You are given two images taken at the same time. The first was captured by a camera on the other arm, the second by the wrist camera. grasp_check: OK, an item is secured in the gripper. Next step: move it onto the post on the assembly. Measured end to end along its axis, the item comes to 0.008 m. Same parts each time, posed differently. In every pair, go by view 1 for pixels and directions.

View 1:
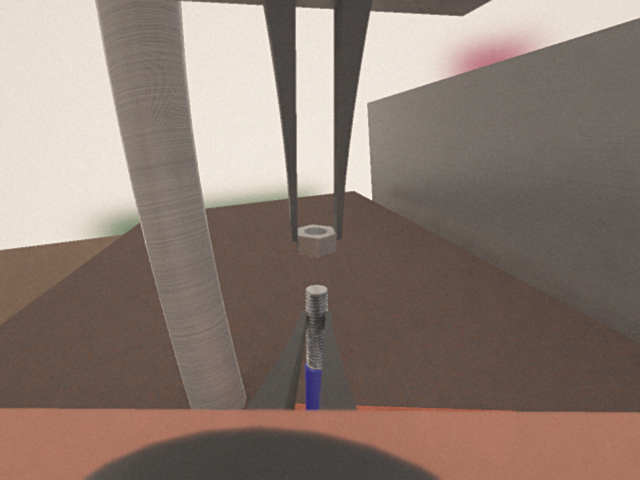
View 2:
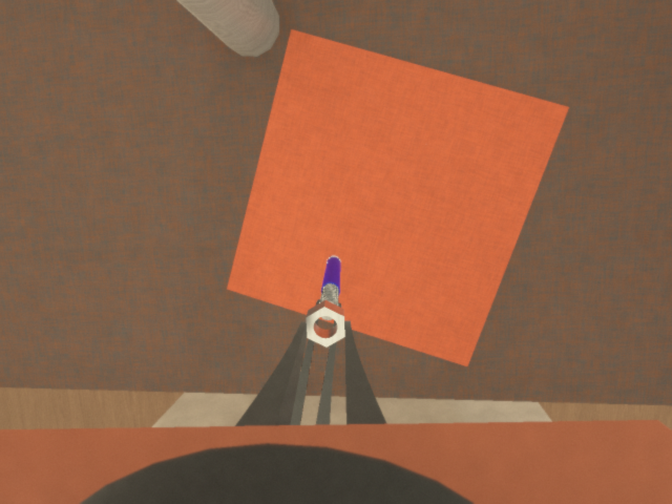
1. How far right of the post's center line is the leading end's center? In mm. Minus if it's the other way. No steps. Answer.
0

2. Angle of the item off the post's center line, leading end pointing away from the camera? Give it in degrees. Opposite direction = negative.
+5.1

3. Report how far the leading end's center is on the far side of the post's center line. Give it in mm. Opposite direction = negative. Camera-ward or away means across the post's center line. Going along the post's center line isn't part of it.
+2
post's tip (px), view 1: (316, 288)
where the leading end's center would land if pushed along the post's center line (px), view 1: (315, 287)

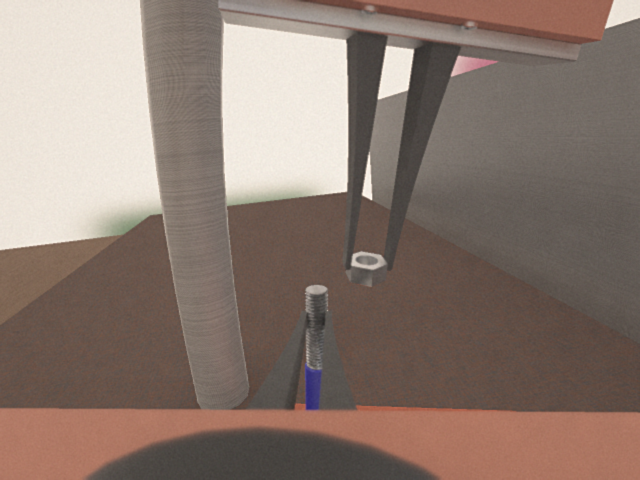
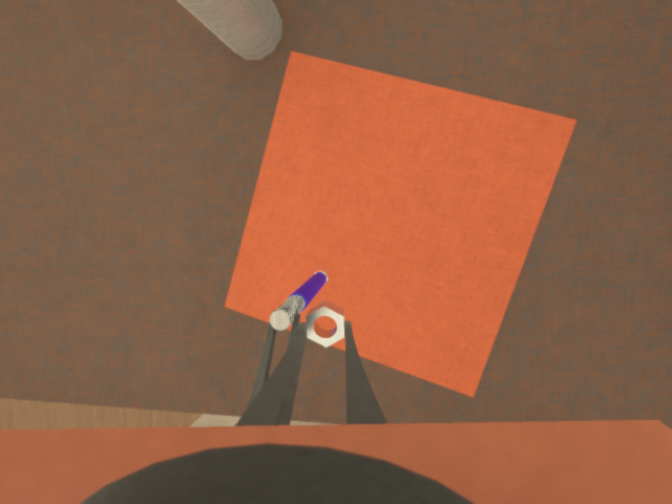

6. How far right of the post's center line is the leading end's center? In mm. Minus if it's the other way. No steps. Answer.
+22

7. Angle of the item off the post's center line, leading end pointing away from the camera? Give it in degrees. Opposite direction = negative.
+7.4

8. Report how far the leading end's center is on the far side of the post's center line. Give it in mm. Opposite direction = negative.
+6
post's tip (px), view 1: (316, 288)
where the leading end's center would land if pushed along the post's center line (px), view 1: (365, 284)
